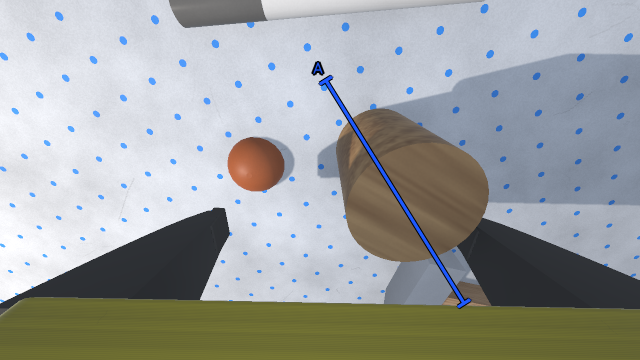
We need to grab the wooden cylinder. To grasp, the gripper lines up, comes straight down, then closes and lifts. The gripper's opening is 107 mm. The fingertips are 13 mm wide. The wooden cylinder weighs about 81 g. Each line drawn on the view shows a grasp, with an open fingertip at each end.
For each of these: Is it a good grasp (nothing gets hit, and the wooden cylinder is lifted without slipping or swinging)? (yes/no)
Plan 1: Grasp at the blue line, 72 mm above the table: no
